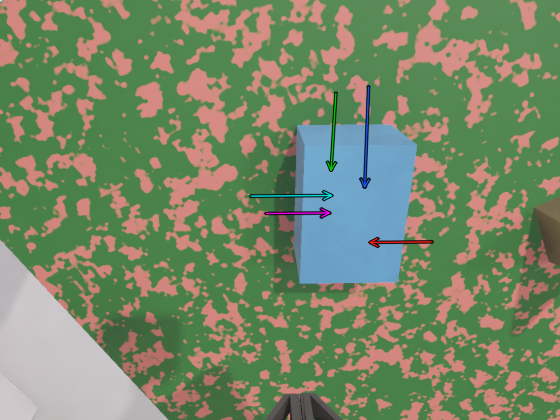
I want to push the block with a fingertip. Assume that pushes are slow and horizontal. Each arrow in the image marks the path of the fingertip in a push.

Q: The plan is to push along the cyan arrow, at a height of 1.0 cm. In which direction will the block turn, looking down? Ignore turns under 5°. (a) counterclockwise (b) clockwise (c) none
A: c
